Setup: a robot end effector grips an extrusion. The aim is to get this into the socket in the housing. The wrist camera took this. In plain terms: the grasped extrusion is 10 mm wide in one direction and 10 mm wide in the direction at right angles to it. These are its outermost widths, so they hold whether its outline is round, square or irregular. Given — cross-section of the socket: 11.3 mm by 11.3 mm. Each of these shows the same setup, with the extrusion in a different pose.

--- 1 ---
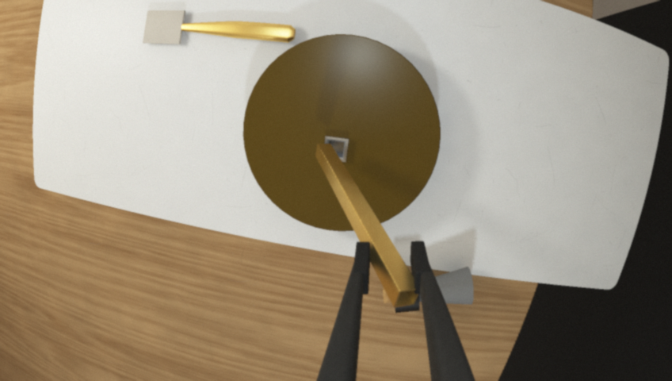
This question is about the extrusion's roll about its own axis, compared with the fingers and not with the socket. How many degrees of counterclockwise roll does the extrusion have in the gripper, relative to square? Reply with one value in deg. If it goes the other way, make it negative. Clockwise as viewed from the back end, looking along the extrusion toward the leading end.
-14

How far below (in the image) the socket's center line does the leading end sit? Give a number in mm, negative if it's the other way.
-1

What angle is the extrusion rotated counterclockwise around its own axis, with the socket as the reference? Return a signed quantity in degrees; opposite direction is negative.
0

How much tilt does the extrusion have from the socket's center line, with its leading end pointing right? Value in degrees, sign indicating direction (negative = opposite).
-21

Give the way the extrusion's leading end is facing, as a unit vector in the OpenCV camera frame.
[-0.27, -0.52, 0.81]

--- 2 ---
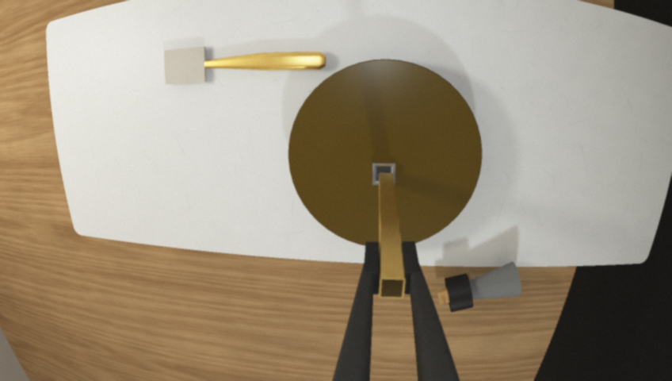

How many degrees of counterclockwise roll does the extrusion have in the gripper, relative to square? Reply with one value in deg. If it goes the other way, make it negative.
-3

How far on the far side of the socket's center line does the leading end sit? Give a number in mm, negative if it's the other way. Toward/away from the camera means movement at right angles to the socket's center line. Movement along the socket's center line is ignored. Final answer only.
2

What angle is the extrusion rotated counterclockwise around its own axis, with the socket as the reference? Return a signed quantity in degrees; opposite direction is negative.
-1

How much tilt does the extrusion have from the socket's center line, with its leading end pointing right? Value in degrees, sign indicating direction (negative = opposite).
0

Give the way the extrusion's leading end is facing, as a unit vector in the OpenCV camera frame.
[0.11, -0.33, 0.94]

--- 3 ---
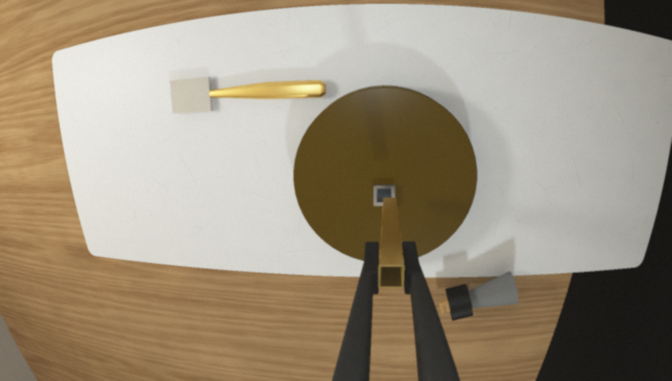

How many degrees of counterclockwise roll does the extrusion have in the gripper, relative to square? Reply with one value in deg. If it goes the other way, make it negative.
-1

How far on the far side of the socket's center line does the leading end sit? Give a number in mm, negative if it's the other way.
0

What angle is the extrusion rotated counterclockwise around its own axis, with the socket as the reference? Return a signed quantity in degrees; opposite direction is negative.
0

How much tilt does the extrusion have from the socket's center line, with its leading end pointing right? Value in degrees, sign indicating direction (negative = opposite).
1

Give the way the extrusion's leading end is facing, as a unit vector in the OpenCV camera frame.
[0.14, -0.17, 0.98]

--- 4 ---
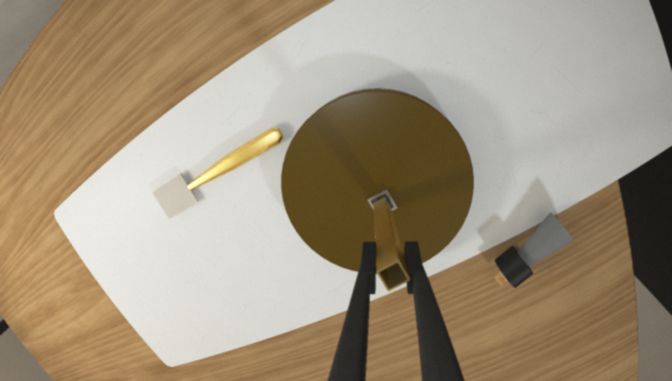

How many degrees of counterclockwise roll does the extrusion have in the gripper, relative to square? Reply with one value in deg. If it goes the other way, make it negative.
29

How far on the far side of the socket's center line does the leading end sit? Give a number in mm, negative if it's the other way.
0

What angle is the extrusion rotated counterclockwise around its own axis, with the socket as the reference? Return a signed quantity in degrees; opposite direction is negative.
1

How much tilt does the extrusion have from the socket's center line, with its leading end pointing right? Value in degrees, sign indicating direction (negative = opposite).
-2

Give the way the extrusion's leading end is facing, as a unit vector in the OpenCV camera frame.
[0.10, -0.15, 0.98]
